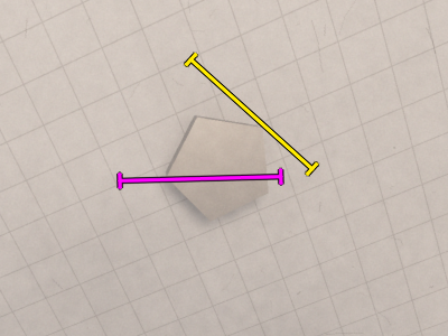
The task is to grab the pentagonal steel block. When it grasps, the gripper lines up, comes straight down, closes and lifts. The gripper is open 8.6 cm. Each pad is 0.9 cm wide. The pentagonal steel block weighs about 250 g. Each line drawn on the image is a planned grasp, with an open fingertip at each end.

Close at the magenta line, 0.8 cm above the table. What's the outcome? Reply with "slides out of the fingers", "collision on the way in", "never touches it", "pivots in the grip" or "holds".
holds
